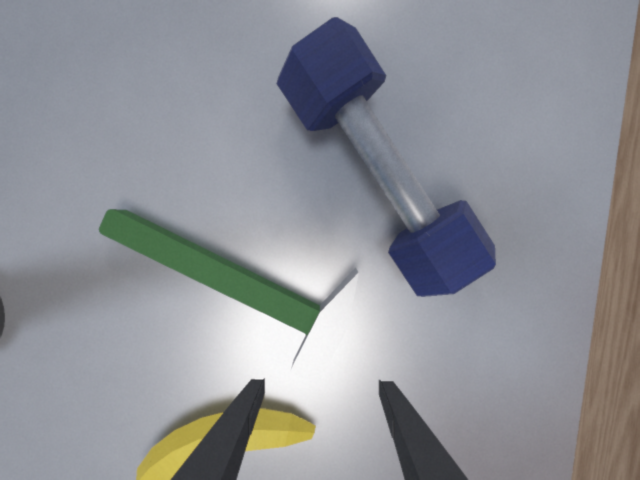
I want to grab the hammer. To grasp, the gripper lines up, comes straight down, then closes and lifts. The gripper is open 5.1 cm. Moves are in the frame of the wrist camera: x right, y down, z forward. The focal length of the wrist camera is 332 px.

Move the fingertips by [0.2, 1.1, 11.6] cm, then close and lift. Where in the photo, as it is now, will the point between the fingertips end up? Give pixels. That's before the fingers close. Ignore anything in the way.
[323, 336]

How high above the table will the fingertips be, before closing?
1.3 cm

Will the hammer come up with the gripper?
Yes

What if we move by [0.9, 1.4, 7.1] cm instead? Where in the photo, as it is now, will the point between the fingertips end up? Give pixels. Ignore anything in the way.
[335, 359]

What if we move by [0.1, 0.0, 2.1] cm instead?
[324, 367]
